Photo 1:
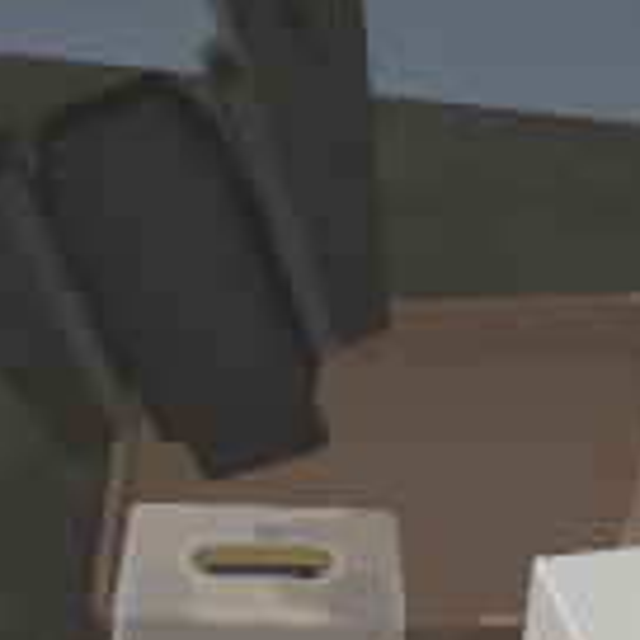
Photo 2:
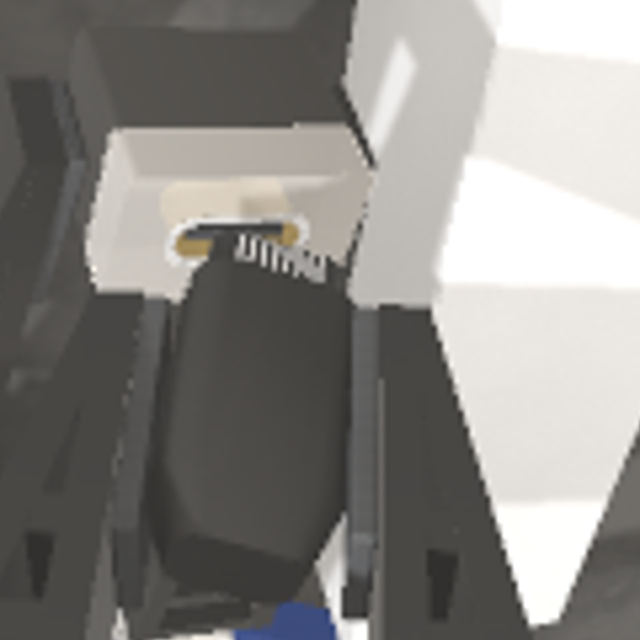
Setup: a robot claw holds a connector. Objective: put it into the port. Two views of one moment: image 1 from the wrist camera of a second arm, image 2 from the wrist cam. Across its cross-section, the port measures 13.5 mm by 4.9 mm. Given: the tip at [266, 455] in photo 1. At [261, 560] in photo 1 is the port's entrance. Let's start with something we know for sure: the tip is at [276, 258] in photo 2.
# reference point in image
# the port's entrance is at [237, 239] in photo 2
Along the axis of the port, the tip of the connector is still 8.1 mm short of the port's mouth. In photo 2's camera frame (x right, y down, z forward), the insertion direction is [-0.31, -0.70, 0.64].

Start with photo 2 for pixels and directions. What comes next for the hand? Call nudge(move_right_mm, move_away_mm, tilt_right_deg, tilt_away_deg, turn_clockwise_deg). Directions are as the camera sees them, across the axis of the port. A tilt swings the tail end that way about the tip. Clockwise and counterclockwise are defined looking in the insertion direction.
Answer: nudge(-2.9, 5.0, 20, 11, -3)
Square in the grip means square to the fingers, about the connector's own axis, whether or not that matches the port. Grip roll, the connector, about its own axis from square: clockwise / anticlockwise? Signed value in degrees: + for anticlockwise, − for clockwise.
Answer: -16
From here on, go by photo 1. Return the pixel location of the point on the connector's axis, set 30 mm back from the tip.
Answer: [130, 168]
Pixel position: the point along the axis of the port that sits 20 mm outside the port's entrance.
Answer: [266, 375]
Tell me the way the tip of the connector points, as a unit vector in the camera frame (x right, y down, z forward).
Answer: [0.36, 0.73, 0.58]
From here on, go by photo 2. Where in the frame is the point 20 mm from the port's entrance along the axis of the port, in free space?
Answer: [297, 392]
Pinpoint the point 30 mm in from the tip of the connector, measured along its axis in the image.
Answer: [241, 513]
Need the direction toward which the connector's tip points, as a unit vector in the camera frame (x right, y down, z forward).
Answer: [0.07, -0.67, 0.74]
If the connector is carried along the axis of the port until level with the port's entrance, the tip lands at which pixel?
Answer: [252, 199]
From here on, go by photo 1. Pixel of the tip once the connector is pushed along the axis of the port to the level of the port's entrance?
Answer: [264, 524]
